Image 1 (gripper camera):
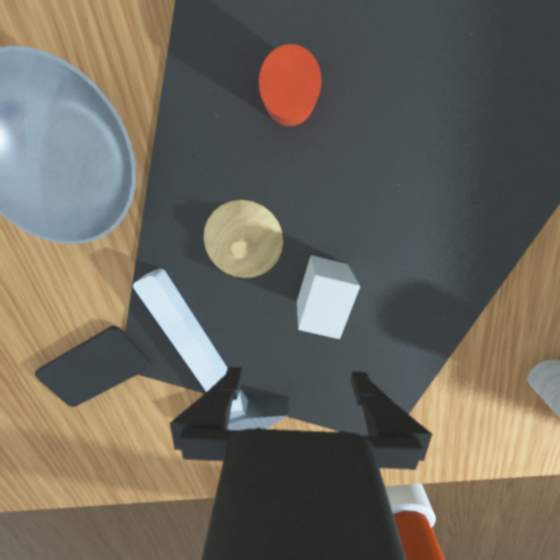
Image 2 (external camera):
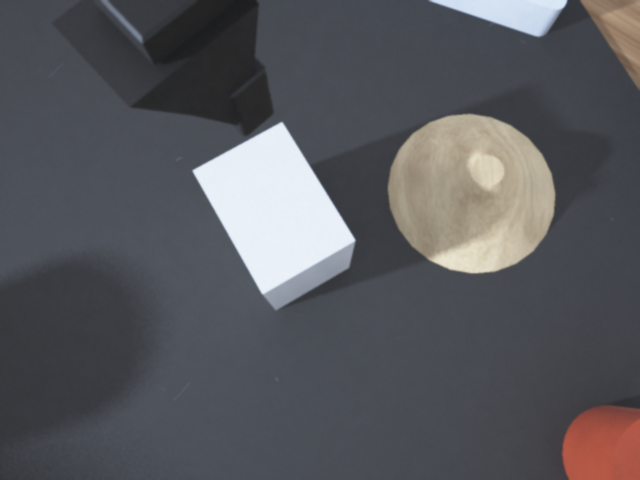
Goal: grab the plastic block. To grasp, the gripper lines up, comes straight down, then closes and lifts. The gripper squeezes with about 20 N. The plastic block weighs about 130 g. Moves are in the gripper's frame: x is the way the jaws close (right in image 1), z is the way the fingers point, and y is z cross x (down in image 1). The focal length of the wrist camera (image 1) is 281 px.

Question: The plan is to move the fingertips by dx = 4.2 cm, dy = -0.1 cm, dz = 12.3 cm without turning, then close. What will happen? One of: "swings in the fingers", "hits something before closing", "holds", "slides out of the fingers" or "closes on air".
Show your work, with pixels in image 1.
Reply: Open fingertips: (304, 287) and (368, 289)
Their height above the table: 3.9 cm
Way in: clear.
The fingers overlap it by 2.1 cm from their tips.
Width at the pads: 4.4 cm
Once gripped, the pads press on it about 15° from head-on.
Weight: about 130 g
Center of mass: (324, 294), 1.1 cm horizontally from the middle of where it's gripped
The pads can hold that.
Answer: holds

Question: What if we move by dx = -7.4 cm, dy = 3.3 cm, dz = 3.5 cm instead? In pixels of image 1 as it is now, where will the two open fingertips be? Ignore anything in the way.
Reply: (153, 371) and (236, 374)

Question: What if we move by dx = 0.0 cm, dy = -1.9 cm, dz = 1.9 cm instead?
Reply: (246, 327) and (348, 330)
